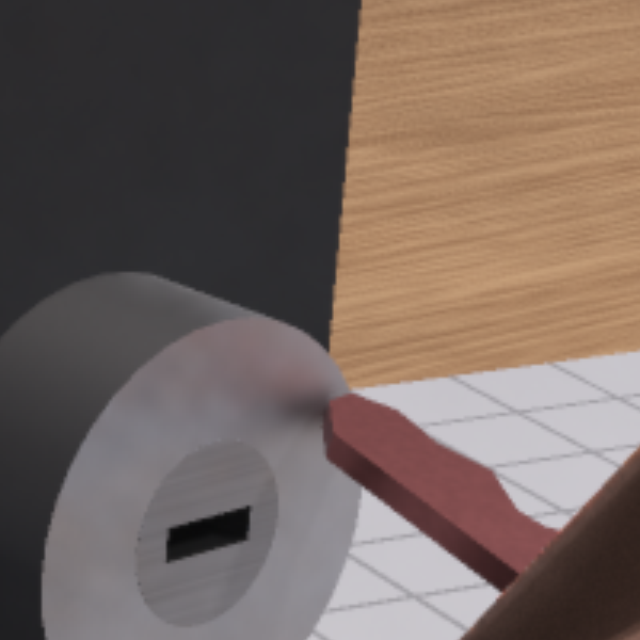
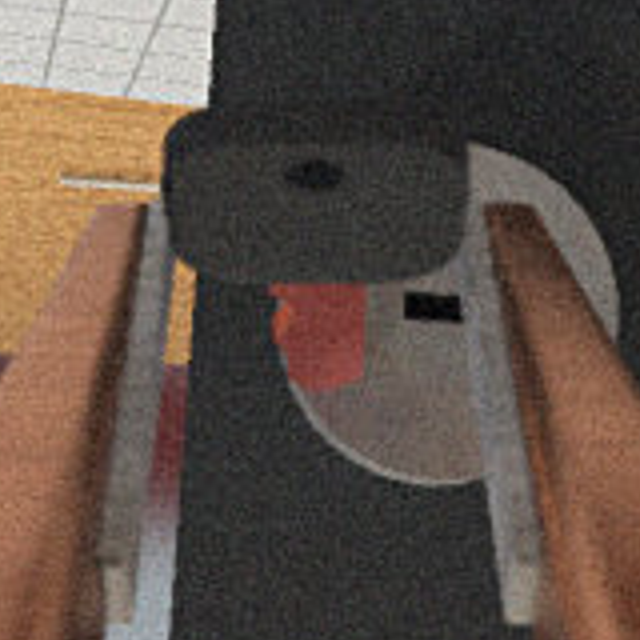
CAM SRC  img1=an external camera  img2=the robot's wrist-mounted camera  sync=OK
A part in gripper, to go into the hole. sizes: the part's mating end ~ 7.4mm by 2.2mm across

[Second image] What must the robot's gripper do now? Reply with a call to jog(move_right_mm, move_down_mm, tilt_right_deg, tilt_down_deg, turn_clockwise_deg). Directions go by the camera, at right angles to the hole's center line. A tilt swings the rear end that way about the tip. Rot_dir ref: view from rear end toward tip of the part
jog(11.5, -6.3, 1, 16, 3)
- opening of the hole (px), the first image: (207, 534)
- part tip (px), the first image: (337, 409)
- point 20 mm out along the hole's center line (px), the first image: (420, 627)
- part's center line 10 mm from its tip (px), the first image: (437, 485)
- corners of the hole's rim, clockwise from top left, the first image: (167, 527), (250, 505), (247, 540), (164, 563)
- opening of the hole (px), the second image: (448, 308)
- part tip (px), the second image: (318, 378)
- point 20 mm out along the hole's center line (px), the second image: (474, 269)
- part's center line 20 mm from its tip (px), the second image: (317, 280)
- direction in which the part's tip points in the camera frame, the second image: [0.00, 0.43, 0.90]
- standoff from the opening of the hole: 0.6 mm
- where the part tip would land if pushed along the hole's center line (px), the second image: (318, 379)
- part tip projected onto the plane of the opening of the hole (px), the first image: (331, 407)
